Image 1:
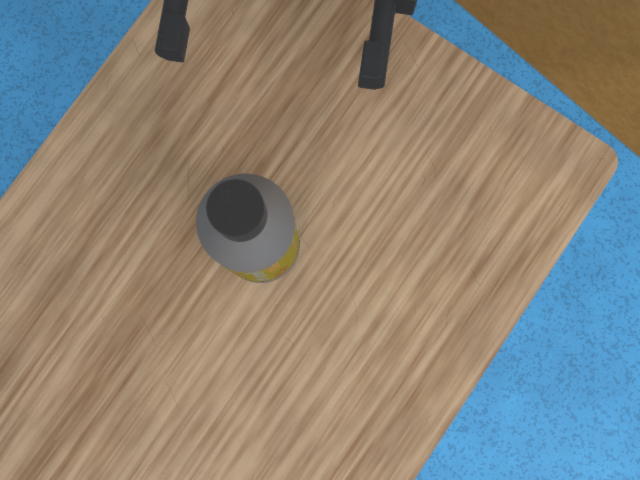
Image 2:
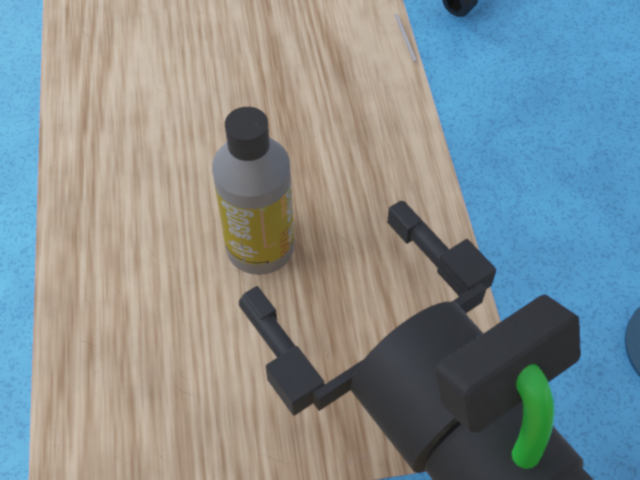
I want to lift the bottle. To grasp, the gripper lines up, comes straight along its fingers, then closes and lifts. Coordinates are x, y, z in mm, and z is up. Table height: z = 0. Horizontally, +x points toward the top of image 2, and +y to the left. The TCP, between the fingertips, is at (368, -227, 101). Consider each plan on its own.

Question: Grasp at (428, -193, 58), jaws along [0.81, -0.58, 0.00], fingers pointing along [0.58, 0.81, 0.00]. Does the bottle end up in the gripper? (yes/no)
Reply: no

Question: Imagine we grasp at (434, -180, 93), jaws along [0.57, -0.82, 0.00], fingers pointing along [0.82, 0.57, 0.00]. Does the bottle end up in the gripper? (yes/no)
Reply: yes

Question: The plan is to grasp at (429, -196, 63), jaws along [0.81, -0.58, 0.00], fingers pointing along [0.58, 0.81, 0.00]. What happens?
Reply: It slips out as the fingers close.
